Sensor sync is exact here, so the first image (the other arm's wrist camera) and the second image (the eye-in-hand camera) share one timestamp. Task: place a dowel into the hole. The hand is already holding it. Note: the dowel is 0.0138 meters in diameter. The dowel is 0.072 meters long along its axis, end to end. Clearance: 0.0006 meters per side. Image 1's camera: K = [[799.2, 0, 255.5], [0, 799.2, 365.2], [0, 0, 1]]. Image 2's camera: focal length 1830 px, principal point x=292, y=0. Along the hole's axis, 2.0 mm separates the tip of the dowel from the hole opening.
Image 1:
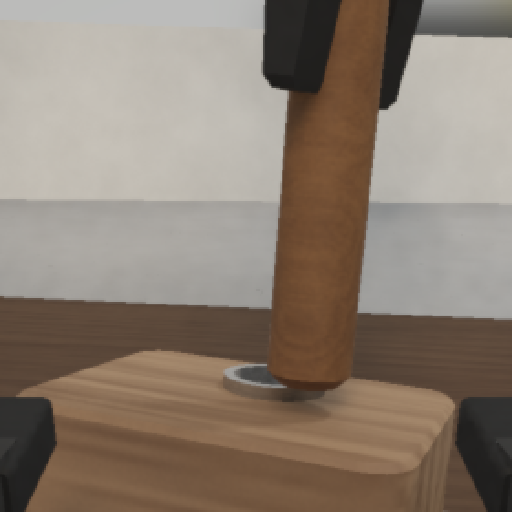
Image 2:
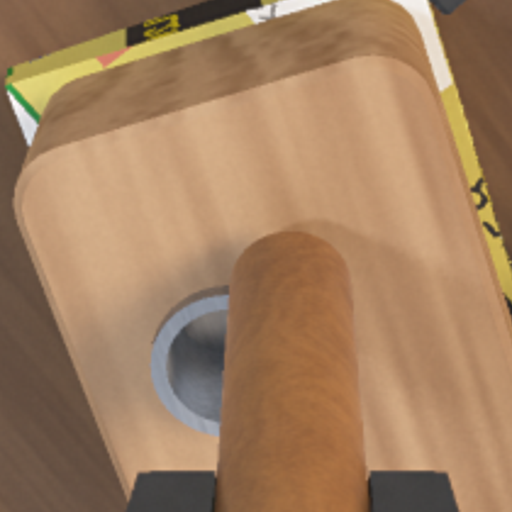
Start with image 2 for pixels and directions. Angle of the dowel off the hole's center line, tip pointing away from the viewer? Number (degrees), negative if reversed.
0.8

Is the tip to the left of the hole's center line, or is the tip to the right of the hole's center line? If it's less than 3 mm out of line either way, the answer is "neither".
right

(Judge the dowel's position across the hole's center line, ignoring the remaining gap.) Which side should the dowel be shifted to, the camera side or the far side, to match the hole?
The far side, 13 mm.

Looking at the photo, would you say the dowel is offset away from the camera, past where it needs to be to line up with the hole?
No
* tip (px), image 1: x=307, y=383
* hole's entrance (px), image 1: x=275, y=375
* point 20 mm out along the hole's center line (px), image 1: x=283, y=264
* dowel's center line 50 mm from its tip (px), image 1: x=336, y=60
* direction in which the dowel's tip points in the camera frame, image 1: [-0.07, 0.97, 0.23]
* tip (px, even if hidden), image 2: x=290, y=279
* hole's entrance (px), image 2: x=229, y=367
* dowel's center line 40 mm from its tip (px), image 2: x=291, y=465
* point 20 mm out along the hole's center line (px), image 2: x=223, y=459
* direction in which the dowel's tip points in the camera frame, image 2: [0.00, -0.29, 0.96]
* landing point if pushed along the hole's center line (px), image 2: x=290, y=271
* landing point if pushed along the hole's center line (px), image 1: x=306, y=395

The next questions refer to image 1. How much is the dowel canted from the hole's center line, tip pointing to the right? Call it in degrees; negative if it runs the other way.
-0.5
